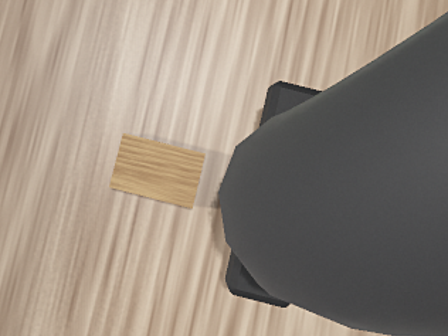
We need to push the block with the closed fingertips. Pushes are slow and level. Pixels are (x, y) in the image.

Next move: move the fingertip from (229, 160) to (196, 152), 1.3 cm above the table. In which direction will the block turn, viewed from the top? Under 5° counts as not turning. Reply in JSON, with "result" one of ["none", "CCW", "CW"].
{"result": "CCW"}

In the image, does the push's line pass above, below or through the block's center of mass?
Above it

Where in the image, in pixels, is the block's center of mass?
(157, 169)

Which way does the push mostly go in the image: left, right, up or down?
left
